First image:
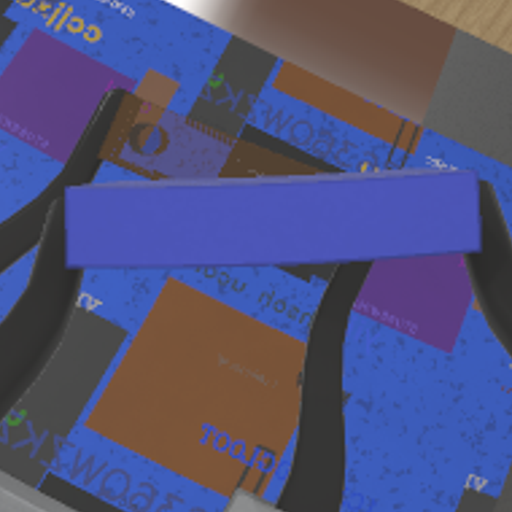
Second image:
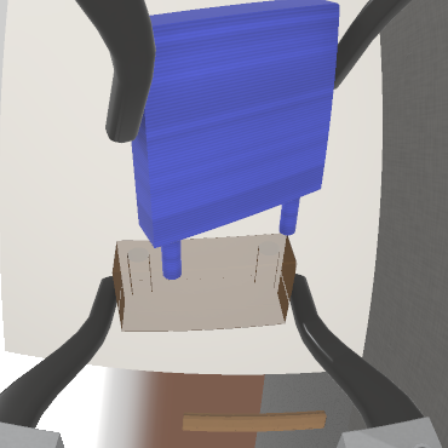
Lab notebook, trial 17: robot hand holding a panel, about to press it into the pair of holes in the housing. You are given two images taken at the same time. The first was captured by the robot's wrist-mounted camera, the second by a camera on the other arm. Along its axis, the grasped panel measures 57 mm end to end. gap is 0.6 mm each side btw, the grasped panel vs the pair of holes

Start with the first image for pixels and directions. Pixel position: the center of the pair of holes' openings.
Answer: (236, 176)

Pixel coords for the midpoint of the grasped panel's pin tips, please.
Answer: (272, 201)

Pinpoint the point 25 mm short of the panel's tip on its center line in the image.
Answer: (272, 209)

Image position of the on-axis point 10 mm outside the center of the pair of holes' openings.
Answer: (234, 177)

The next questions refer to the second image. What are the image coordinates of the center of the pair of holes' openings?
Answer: (204, 252)

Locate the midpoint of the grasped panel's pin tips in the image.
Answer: (233, 253)

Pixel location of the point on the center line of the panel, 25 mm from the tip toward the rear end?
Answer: (237, 163)

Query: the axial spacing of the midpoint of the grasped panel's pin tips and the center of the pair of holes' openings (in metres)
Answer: 0.0008

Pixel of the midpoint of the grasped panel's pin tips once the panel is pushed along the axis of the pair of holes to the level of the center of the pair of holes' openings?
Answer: (233, 255)

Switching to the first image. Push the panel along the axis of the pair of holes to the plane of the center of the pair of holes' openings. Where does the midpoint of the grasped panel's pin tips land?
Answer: (272, 201)

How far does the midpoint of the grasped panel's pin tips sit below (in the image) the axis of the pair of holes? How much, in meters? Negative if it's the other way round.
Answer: 0.0042

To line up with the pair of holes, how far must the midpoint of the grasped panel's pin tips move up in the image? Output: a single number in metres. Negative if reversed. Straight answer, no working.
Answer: 0.0042

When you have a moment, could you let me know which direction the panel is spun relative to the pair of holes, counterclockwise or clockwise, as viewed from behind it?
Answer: Counterclockwise

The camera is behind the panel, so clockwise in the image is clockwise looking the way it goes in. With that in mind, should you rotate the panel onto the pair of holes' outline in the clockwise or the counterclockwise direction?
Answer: Rotate it in the clockwise direction.

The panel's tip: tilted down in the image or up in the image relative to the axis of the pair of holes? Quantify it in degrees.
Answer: 0.1 deg down

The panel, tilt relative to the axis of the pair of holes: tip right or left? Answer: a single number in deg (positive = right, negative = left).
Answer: 0.0

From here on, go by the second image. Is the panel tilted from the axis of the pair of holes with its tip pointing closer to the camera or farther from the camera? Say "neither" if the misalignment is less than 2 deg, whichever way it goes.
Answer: neither
